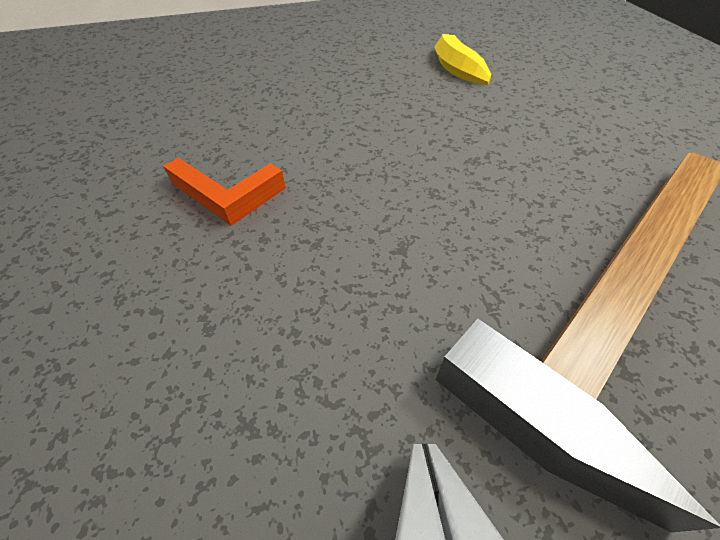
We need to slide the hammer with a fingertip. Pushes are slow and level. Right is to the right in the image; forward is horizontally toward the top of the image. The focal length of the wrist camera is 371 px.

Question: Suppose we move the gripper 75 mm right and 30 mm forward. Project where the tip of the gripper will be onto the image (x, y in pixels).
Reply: [565, 390]

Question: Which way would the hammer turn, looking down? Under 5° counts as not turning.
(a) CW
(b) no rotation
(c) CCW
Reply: b
